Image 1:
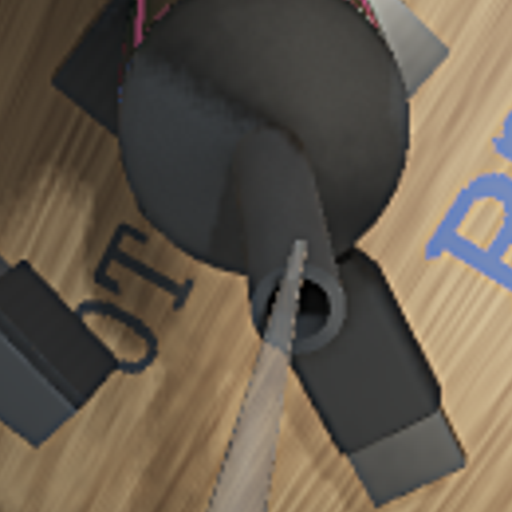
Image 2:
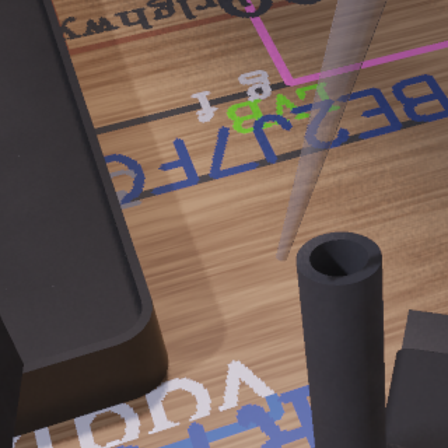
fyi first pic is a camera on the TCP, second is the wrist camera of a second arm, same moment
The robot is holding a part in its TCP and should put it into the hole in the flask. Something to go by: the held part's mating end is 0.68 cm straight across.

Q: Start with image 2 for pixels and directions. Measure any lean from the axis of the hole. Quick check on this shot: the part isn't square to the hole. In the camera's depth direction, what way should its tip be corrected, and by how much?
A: Away from the camera, 2°
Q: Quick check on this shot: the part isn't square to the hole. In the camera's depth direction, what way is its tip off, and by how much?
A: Toward the camera, 2°
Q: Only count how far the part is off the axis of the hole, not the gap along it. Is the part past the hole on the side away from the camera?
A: No
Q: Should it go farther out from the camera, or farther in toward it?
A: Farther out from the camera, 8.2 mm.
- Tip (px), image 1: (300, 244)
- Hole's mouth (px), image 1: (298, 309)
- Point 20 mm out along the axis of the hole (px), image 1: (312, 384)
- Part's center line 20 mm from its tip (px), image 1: (273, 359)
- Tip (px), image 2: (281, 258)
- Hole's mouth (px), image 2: (339, 257)
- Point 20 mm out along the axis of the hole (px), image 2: (331, 128)
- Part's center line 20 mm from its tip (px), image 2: (325, 117)
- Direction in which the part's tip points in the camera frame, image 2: [-0.30, 0.73, 0.61]
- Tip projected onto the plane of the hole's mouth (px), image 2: (286, 301)
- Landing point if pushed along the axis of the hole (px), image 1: (295, 221)
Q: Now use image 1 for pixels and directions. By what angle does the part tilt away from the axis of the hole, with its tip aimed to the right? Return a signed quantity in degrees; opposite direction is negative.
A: 15
